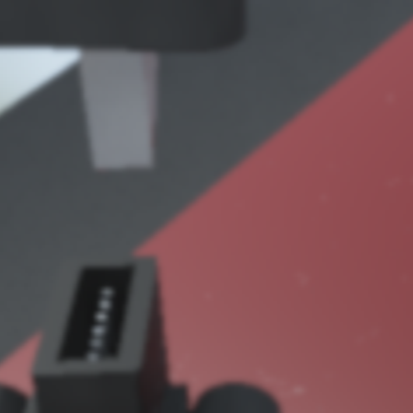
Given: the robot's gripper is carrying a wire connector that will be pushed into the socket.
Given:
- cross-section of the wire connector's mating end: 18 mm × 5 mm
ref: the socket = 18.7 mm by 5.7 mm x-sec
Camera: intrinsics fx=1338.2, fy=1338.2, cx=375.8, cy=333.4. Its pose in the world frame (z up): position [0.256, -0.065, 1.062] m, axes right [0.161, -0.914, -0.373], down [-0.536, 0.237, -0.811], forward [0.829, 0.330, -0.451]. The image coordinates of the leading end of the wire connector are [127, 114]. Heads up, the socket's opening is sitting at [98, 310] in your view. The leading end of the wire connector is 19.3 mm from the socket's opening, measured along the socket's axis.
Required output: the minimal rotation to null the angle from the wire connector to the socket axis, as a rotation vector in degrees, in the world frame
[-4, 9, 4]
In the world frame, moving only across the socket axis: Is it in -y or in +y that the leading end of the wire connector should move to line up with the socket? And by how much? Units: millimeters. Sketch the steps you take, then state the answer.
Move right ≈ -4.9 mm, along [0.37, -0.86, -0.35]
Move away from the camera ≈ -0.9 mm, along [0.93, 0.36, 0.10]
y: -4.9 × -0.86 + -0.9 × 0.36 = 3.9 mm
=> +y, 3.9 mm
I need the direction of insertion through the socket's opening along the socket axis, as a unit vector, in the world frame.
[-0.04, 0.36, -0.93]
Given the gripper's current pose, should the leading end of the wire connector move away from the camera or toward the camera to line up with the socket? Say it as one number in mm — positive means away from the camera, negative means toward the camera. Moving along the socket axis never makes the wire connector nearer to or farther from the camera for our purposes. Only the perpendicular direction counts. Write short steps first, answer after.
Leading end at [127, 114], socket at [98, 310]
Gap along the axis ≈ 19.3 mm
Pushed straight in, it lands at [148, 299]
Its miss has a component of 4.5 px away from the camera
Scale that way ≈ 4.89 px/mm
Offset = 4.5 / 4.89 = 0.9 mm
=> -0.9
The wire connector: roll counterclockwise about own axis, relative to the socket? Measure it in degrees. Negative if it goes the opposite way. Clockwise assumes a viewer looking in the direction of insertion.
2
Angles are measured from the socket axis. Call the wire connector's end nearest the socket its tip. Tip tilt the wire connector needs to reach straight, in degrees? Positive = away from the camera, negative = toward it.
-11°
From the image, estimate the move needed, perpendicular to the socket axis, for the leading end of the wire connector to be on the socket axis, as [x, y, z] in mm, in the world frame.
[-2.7, 3.9, 1.6]
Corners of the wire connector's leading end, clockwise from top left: [104, 65], [157, 63], [153, 168], [94, 171]
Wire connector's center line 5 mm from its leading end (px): [122, 65]
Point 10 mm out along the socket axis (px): [85, 217]
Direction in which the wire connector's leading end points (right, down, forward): [-0.02, 0.75, 0.66]
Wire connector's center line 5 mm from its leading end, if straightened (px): [121, 61]
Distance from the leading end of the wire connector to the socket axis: 5.0 mm
